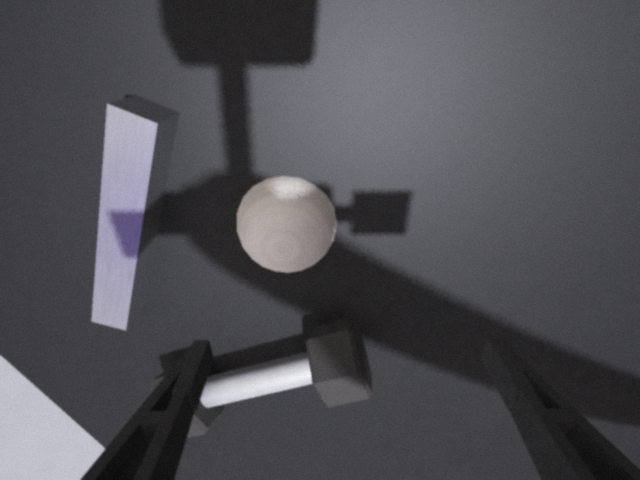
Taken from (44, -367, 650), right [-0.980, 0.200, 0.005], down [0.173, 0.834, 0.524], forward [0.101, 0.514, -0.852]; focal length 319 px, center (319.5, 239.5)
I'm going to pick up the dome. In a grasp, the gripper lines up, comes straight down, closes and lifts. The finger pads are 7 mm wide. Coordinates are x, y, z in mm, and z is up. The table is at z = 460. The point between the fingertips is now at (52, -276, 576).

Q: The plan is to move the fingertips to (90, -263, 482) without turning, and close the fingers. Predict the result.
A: It slips out of the fingers as they lift.

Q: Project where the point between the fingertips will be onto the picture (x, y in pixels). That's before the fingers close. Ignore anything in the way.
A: (280, 250)

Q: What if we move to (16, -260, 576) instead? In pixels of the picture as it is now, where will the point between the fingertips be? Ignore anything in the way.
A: (453, 364)

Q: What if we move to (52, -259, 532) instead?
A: (346, 299)
